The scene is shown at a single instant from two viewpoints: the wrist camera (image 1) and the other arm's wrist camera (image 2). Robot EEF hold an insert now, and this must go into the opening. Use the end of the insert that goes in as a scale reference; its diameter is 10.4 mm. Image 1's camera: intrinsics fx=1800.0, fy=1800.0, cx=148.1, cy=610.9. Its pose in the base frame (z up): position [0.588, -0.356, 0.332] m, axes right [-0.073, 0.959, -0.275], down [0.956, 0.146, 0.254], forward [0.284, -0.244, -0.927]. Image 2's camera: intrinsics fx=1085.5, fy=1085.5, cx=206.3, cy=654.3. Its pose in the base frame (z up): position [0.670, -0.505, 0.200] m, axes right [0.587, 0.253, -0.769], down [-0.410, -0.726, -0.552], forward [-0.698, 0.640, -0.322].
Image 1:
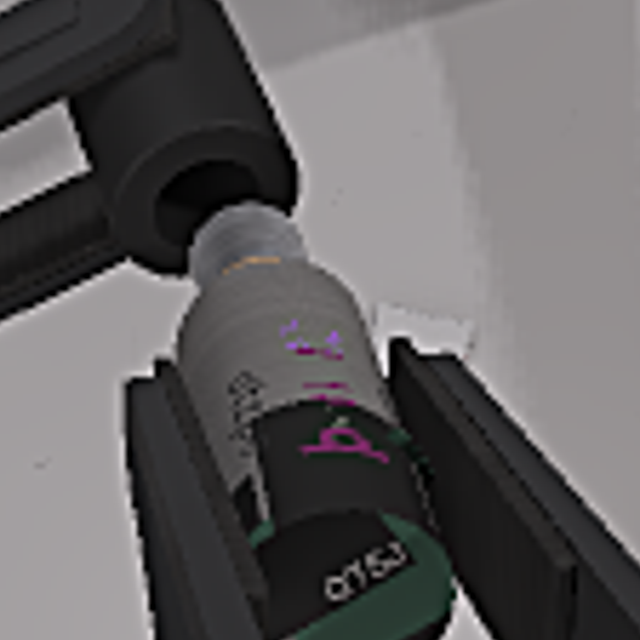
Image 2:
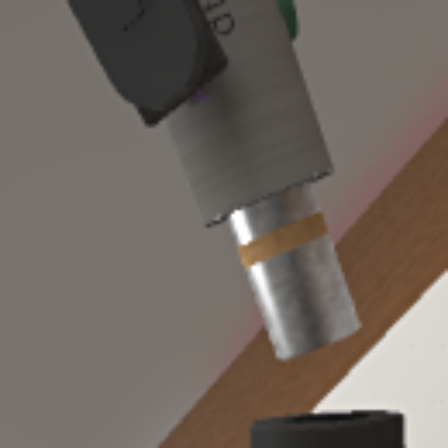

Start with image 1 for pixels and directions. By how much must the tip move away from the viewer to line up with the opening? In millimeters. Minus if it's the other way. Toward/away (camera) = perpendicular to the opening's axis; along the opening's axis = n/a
+0.5
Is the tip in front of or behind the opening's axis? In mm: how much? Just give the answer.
0.5 mm in front
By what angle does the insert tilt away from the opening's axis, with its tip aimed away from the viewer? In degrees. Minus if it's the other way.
+17.5
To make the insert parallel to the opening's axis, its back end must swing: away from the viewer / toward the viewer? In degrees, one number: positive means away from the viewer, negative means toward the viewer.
+17.5
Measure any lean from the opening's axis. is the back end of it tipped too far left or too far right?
left
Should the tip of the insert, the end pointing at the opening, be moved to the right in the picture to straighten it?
No
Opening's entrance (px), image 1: (207, 205)
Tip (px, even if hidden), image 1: (246, 253)
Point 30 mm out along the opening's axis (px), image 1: (300, 430)
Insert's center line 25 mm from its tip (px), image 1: (283, 393)
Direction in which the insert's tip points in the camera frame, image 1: [-0.07, -0.61, 0.79]
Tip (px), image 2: (319, 344)
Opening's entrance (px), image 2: (326, 418)
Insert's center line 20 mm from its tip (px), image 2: (259, 175)
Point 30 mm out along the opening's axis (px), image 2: (316, 146)
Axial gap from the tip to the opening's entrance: 8.6 mm
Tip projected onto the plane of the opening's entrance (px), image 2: (322, 417)
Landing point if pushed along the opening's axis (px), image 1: (221, 194)
